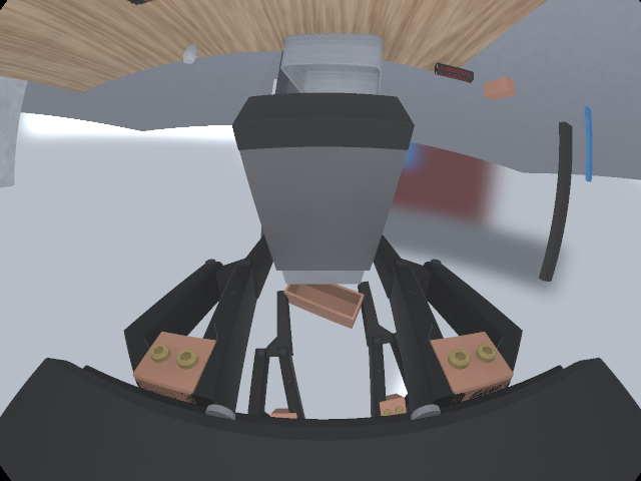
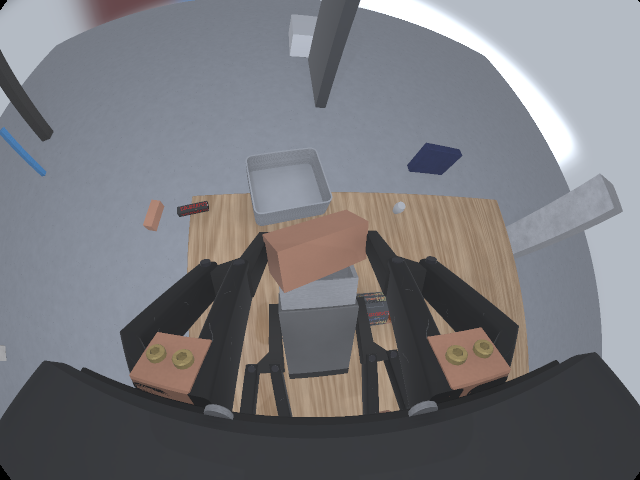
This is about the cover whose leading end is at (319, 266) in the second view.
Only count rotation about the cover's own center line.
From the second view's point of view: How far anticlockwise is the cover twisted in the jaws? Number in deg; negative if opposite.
31

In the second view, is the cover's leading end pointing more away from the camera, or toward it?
away

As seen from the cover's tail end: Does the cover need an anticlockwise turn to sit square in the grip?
no

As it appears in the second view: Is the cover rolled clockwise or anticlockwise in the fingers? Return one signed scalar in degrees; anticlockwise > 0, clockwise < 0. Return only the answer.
31
